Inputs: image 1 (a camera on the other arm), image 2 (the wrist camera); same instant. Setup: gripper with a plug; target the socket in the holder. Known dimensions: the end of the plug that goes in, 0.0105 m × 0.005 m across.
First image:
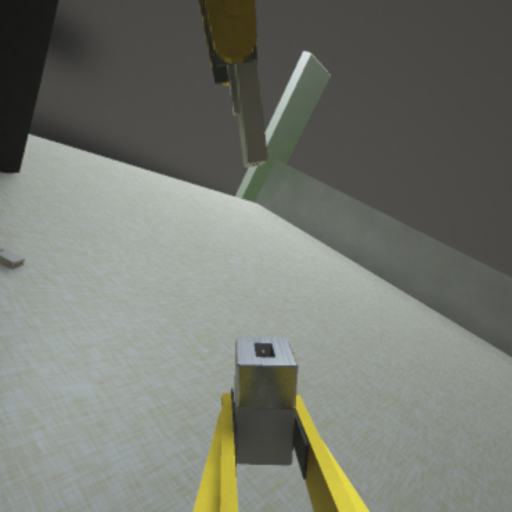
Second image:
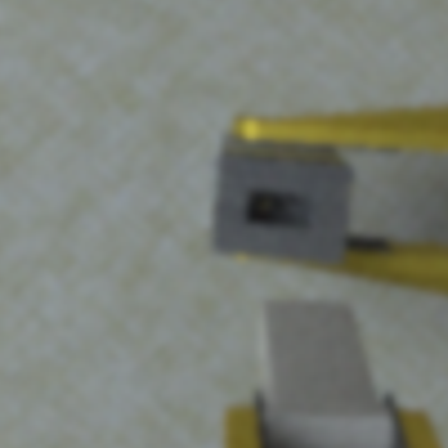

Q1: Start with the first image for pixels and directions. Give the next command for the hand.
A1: Swing the plug's back end 9.0° to the right, pivoting on its tip. Turn it 3.6° clockwise, as seen from its back end. Move the plug 4.0 mm to the right. Then slide it straight in.
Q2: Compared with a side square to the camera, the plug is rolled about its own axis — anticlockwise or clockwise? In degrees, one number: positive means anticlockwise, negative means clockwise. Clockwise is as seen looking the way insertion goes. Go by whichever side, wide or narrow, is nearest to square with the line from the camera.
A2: 7.8
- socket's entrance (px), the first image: [264, 349]
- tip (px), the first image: [255, 164]
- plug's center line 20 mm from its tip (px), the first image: [245, 79]
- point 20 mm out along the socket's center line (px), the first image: [266, 281]
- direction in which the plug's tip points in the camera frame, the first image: [0.15, 0.96, 0.23]
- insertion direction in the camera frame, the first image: [-0.01, 0.97, 0.23]
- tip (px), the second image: [304, 319]
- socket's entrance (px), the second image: [281, 209]
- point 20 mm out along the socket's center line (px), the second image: [290, 234]
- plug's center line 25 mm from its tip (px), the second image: [325, 428]
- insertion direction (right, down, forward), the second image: [-0.02, -0.08, 1.00]
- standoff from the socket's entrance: 50.5 mm
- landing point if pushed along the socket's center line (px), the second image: [277, 234]
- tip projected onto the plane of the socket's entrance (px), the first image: [250, 349]
